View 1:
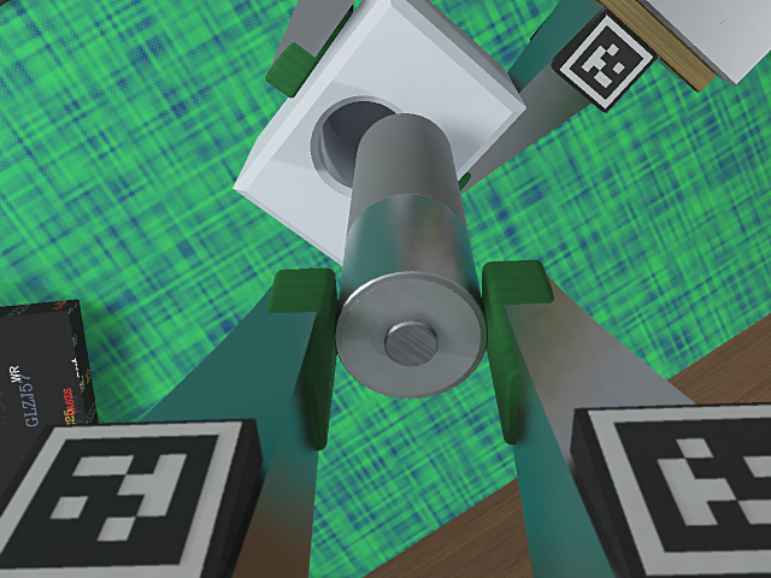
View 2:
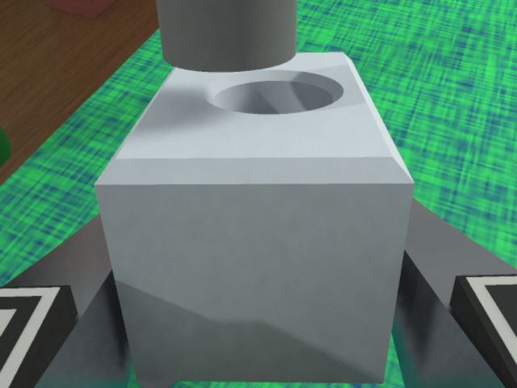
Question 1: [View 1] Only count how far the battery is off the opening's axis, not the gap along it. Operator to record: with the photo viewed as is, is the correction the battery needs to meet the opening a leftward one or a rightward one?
Leftward

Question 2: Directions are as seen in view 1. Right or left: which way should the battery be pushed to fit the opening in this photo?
It should be pushed to the left.

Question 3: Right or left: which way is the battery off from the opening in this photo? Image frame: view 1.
It's off to the right.

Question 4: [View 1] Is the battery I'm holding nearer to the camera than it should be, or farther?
It's nearer than it should be.
